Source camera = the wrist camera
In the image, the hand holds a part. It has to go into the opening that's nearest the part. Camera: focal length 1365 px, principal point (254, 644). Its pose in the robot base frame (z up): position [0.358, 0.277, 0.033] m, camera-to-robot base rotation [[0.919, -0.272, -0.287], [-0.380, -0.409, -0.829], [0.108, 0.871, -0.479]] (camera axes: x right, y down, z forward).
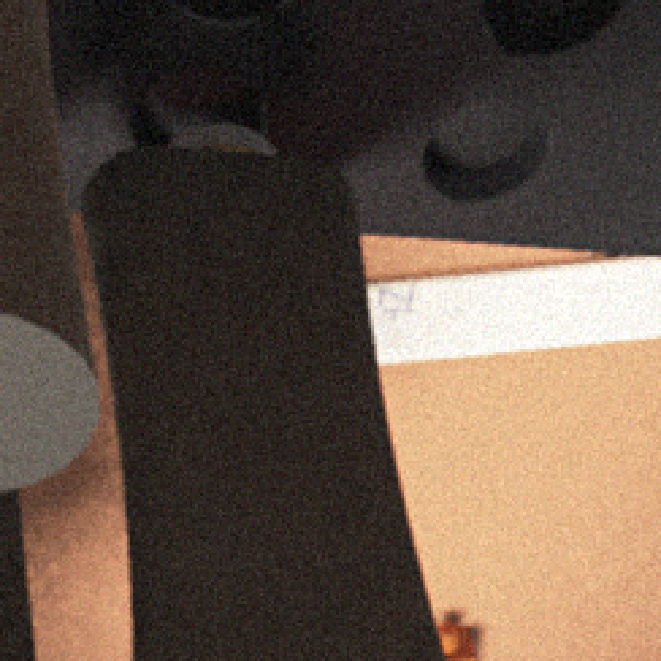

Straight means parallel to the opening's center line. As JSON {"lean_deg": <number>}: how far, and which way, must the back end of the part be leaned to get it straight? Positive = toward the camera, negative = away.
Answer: {"lean_deg": -2.0}

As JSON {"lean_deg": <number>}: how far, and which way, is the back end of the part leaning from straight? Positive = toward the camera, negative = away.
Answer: {"lean_deg": 2.0}

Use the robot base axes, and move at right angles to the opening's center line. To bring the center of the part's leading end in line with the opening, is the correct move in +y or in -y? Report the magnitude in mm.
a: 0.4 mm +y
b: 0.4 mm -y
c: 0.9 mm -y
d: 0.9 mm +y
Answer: d

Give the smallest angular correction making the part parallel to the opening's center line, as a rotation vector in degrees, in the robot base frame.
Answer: [2, -1, 0]

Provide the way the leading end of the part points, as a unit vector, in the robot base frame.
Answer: [-0.02, -0.03, -1.00]

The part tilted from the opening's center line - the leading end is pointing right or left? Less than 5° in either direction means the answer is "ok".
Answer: ok

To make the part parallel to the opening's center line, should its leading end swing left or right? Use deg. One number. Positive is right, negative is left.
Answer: 0.7

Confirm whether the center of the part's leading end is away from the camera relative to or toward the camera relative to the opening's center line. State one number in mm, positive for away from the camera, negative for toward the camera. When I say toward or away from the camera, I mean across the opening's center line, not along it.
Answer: 0.6
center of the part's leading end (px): (215, 175)
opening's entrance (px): (198, 126)
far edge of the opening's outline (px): (205, 178)
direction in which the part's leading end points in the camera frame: [-0.12, -0.85, 0.51]
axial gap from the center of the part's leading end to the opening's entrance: 7.1 mm
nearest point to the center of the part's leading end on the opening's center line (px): (204, 173)
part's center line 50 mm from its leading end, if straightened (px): (269, 577)
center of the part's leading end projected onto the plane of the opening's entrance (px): (209, 129)
